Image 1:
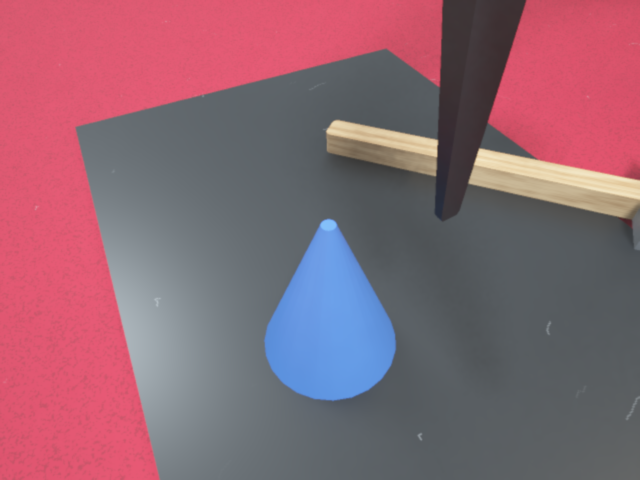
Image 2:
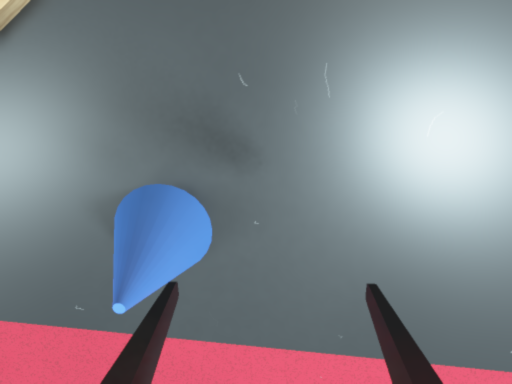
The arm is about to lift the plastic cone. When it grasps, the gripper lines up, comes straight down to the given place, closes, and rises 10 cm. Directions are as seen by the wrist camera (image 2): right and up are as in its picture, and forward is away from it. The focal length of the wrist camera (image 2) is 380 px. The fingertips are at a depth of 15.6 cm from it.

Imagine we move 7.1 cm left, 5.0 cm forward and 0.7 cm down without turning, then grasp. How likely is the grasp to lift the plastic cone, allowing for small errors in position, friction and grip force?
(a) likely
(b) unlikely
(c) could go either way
a

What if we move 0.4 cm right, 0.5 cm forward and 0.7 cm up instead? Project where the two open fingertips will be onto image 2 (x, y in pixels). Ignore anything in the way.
(190, 267) and (372, 269)

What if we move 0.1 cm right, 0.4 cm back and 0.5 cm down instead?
(178, 301) and (370, 304)

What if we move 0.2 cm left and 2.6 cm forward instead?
(185, 274) and (346, 275)

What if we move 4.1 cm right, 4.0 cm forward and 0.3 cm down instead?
(273, 274) and (423, 275)
